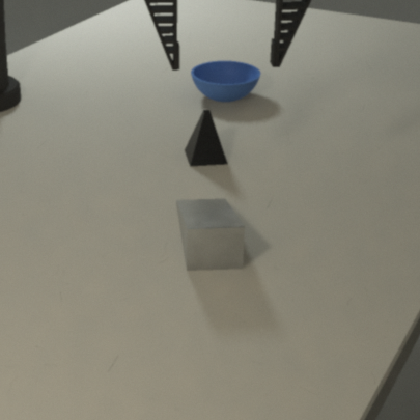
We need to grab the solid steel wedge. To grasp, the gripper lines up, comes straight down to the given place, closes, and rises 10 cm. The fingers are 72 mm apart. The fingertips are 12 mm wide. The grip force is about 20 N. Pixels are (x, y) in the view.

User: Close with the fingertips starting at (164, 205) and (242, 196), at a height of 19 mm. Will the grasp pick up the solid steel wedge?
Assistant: No
